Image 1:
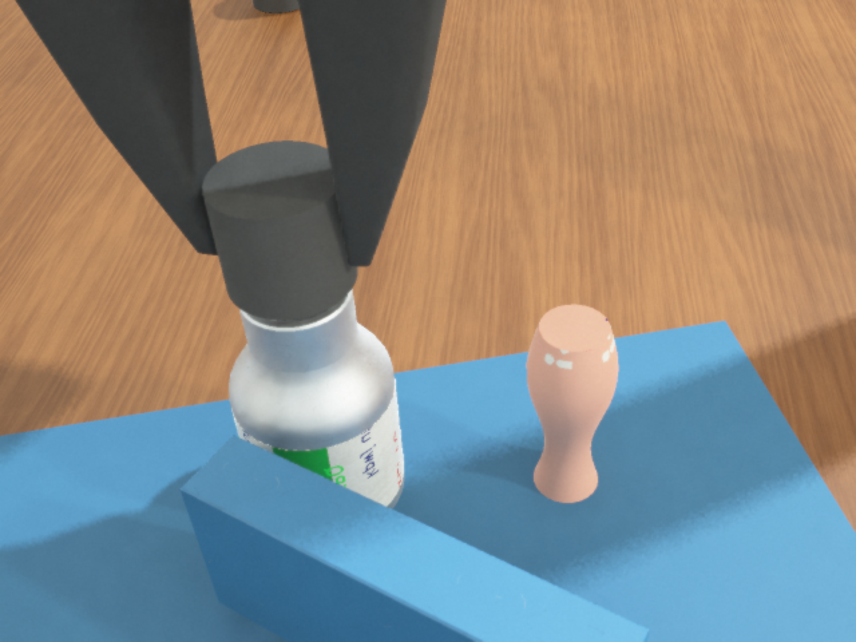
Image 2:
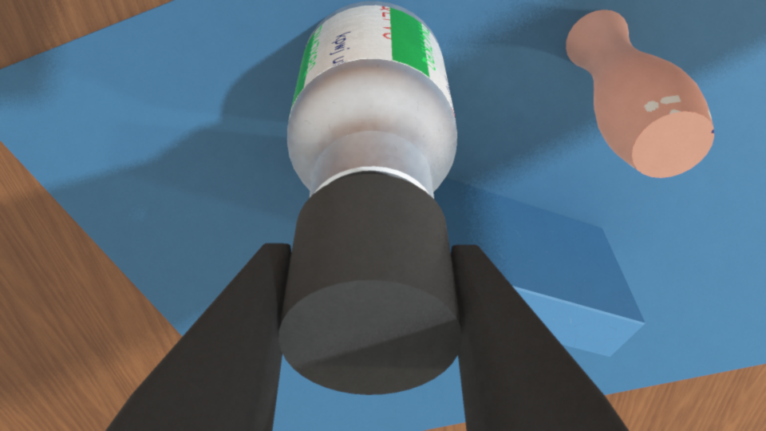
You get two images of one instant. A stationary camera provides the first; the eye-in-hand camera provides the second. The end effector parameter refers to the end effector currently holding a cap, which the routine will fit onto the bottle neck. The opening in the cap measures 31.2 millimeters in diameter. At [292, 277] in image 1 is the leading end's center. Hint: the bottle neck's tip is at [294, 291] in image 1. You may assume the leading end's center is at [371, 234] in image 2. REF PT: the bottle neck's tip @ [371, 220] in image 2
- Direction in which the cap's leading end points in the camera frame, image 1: [0.05, 0.75, 0.66]

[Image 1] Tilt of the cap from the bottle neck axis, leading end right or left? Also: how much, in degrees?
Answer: 0°
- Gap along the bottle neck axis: 5 mm
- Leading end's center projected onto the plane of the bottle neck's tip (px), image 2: [371, 220]
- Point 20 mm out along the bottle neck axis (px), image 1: [283, 230]
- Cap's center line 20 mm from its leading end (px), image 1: [280, 214]
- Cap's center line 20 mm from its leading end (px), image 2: [370, 299]
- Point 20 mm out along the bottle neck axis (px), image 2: [371, 283]
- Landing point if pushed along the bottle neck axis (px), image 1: [295, 291]
